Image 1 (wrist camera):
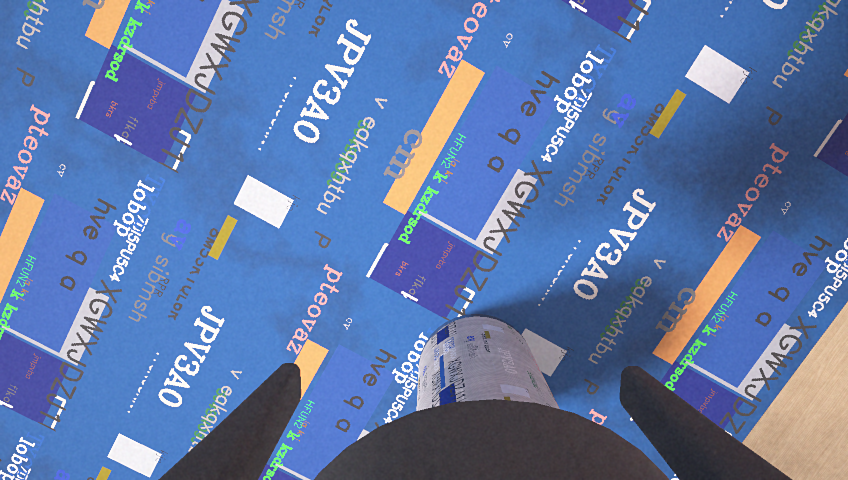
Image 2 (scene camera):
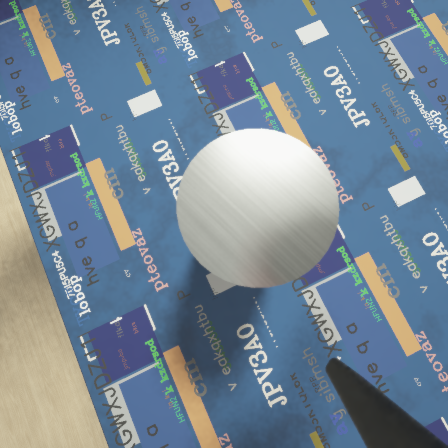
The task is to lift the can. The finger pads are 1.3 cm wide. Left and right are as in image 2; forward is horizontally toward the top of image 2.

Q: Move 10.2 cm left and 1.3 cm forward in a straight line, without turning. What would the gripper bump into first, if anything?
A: Nothing
